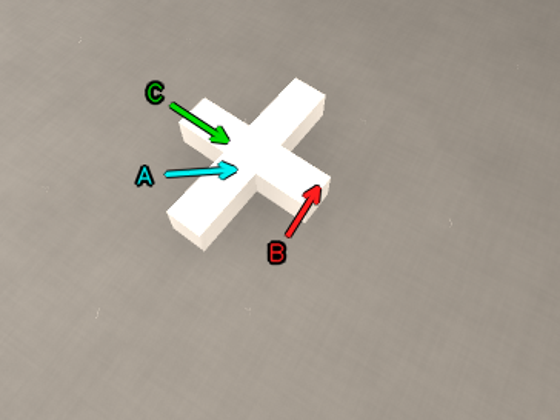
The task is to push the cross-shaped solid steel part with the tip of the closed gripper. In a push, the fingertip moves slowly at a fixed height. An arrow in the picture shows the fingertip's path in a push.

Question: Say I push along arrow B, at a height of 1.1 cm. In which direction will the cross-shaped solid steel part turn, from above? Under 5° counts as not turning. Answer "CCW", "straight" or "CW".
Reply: CCW

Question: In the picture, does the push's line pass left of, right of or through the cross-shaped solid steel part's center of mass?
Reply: Right of it

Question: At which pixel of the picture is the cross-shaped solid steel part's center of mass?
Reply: [253, 158]

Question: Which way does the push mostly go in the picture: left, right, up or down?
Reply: up

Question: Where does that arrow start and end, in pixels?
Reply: From [288, 234] to [317, 188]
